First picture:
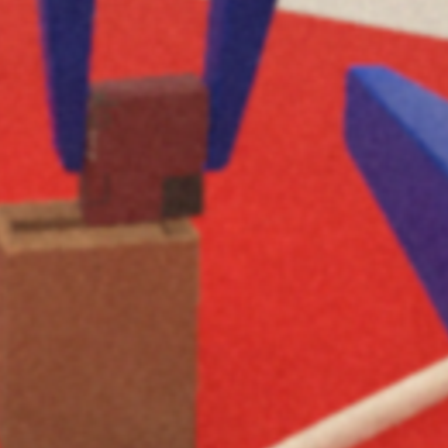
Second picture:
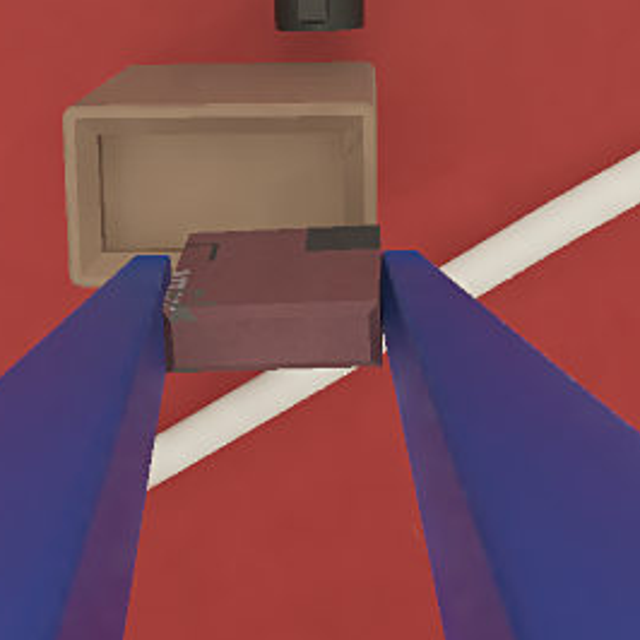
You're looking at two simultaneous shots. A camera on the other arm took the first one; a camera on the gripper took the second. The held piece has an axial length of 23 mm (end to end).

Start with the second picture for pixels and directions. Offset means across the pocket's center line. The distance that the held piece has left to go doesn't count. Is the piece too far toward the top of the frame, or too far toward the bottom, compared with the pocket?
Too far toward the bottom
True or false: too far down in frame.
True
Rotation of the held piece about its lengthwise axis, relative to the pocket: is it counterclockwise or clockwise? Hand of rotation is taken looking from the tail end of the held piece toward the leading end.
Counterclockwise
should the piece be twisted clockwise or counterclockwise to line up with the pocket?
clockwise
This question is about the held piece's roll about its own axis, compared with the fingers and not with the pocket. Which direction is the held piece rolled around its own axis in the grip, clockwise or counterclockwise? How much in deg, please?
Counterclockwise, 3°
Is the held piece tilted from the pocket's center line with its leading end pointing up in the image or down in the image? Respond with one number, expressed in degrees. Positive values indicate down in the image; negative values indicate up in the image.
-5
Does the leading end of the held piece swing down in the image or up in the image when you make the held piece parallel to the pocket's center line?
Down
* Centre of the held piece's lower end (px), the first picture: (140, 217)
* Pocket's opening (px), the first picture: (90, 220)
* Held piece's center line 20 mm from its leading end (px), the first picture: (143, 102)
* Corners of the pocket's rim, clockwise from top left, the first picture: (8, 210), (158, 200), (176, 230), (19, 241)
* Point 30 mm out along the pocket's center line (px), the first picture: (90, 42)
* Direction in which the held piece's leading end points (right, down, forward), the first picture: [0.02, 0.93, 0.37]
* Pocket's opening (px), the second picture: (219, 197)
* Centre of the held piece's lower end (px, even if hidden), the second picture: (286, 255)
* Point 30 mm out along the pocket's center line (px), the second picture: (184, 266)
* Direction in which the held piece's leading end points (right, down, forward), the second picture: [0.11, -0.28, 0.95]
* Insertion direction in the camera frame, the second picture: [0.11, -0.19, 0.98]
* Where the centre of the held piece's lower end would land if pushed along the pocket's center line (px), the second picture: (288, 250)
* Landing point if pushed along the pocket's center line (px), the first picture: (140, 230)
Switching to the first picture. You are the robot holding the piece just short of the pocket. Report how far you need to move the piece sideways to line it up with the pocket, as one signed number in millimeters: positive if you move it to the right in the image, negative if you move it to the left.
-8 mm
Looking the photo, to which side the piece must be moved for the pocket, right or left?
Left
